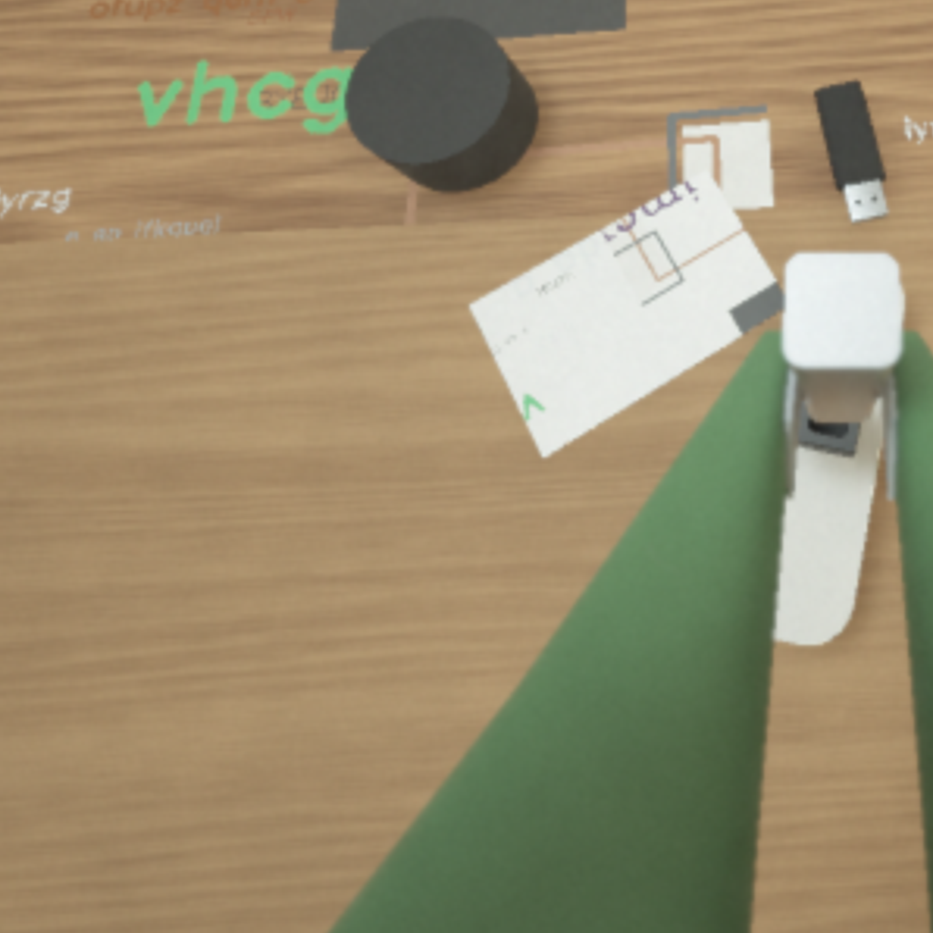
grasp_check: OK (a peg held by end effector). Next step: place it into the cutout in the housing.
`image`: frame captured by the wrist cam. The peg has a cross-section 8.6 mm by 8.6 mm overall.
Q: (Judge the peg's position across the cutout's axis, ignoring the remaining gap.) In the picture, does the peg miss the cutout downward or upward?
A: It misses downward in the picture.
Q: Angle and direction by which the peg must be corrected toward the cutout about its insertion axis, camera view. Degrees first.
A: 11.0° clockwise
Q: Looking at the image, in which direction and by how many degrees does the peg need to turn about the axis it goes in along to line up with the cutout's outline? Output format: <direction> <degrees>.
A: clockwise 11.0
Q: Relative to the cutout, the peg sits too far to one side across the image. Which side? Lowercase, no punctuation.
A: right
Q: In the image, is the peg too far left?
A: No
